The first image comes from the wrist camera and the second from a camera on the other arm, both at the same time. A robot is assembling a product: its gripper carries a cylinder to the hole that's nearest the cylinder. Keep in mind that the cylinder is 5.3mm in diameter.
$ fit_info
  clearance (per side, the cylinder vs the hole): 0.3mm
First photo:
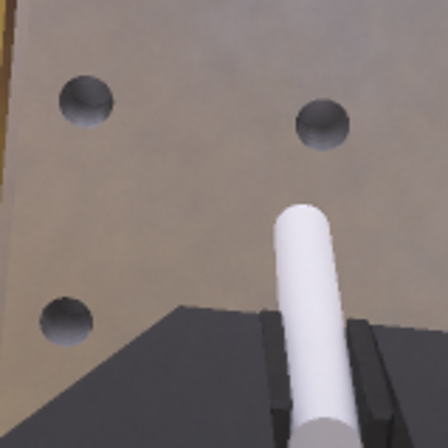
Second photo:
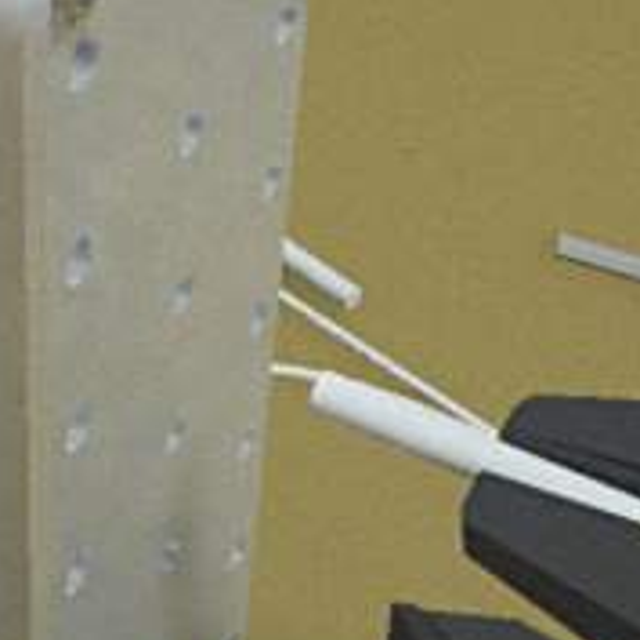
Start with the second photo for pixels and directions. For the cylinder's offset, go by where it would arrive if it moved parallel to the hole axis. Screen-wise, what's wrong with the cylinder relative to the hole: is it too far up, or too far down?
It's too far down on the screen.
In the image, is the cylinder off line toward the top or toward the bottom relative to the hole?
Toward the bottom
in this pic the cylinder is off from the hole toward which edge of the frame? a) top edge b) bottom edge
b
